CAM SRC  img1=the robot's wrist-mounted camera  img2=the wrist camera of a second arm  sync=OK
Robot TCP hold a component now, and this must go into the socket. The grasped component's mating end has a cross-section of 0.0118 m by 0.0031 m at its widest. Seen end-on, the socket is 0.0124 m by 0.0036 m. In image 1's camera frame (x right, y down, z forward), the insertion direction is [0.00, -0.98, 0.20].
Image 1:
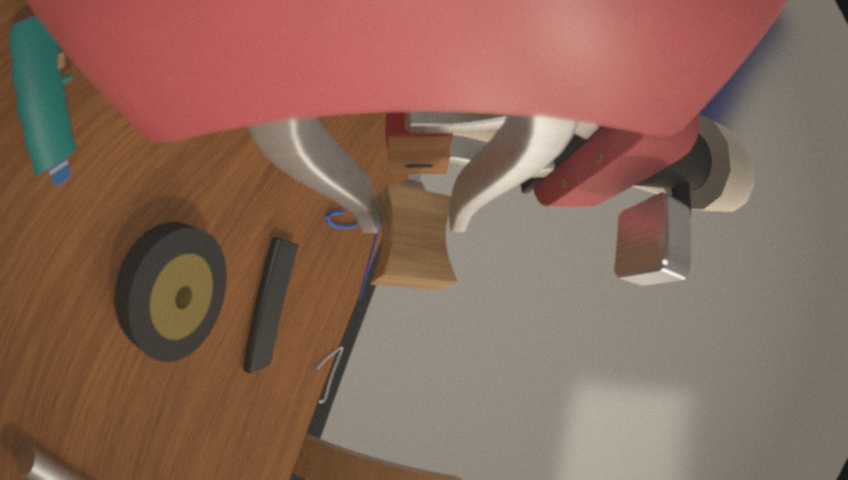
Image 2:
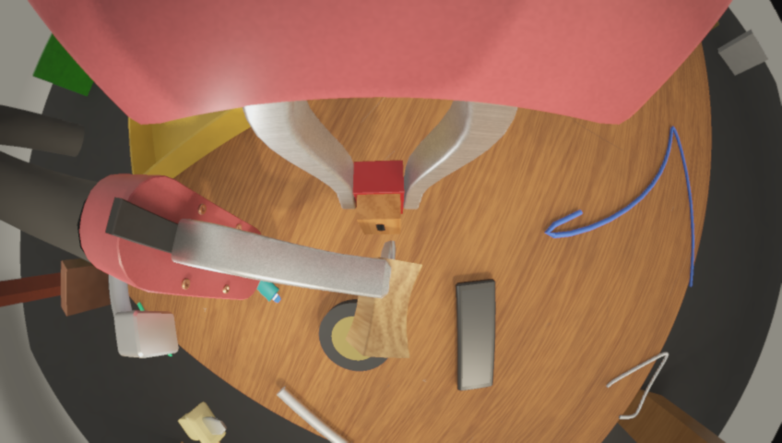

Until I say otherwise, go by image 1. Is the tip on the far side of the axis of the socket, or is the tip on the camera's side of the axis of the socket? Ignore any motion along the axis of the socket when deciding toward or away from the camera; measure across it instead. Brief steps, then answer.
Image 1: tip at x=413, y=181, socket at x=419, y=165
Image 2: tip at x=389, y=242, socket at x=380, y=227
Let g be the gap along the axis, d the offset away from image 1's camera, and s the offset to the right in image 1
s ≈ -2.3 mm
In image 1 it looks 6.8 mm out along the axis: 0.9 g + 0.43 d = 6.8
In image 2 it looks 3.8 mm across the axis (right is positive): 1.0 d - 0.07 s = 3.8
Solving: g = 5.8 mm, d = 3.6 mm
Answer: Far side
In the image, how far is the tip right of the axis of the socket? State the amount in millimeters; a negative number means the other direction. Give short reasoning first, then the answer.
Tip at x=413, y=181, socket at x=419, y=165
Gap along the axis ≈ 5.7 mm
Pushed straight in, it lands at x=413, y=169
Its miss has a component of 5.3 px left
Scale that way ≈ 2.28 px/mm
Offset = 5.3 / 2.28 = 2.3 mm
Answer: -2.3
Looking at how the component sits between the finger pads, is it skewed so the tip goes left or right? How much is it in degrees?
1 degree right
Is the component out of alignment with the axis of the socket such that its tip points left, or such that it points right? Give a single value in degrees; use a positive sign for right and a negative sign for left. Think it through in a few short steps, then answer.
Tip at x=413, y=181
30 mm back along its center line: x=413, y=246
If it were straight, that would be at x=414, y=248
The difference has a component of 0.5 px left
At about 2.46 px/mm, that's 0.5 / 2.46 = 0.2 mm
Its rear end leans asin(0.2 / 30) = 0° that way
Answer: 0
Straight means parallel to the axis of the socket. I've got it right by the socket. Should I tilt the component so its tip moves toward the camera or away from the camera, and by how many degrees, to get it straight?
Tip toward the camera, 8°
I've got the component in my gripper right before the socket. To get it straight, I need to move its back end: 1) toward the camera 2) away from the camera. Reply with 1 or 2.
2
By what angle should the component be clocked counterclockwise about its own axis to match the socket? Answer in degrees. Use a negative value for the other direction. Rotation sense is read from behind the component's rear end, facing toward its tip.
23
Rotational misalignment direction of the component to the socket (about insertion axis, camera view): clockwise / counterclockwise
clockwise
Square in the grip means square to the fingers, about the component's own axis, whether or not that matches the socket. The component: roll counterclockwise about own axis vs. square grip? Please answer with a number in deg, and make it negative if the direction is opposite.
-23
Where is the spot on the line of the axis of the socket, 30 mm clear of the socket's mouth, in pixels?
x=419, y=233
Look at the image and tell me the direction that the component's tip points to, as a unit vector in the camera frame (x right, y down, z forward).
[0.01, -0.94, 0.33]
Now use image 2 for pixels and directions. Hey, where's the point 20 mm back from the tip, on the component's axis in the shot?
x=383, y=289
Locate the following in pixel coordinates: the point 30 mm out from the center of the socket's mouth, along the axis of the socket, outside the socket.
x=380, y=300
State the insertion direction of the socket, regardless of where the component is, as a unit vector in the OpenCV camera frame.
[0.00, -0.96, 0.26]
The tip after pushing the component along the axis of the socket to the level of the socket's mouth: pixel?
x=389, y=228
